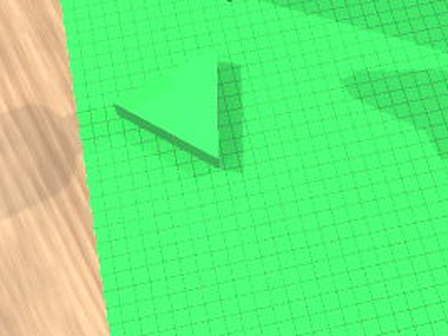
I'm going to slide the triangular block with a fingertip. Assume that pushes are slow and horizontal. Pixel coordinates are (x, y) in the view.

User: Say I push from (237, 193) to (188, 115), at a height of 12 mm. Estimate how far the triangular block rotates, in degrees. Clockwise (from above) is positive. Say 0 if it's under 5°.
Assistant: 0
